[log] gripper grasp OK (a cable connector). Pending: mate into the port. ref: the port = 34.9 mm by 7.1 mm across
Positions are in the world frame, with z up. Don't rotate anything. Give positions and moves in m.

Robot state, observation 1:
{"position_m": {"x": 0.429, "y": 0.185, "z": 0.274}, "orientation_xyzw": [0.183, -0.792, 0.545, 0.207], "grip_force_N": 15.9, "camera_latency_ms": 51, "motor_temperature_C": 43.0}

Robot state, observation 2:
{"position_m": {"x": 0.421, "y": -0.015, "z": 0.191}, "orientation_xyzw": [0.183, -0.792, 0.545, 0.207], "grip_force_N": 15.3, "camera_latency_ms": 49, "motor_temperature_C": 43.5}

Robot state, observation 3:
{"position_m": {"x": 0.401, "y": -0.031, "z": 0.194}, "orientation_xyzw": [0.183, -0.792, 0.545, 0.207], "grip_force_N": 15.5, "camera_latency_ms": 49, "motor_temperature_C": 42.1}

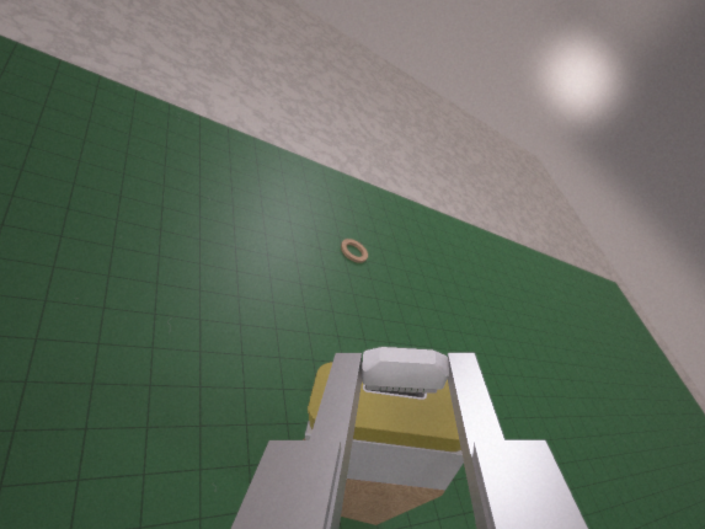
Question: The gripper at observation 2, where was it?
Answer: {"x": 0.421, "y": -0.015, "z": 0.191}
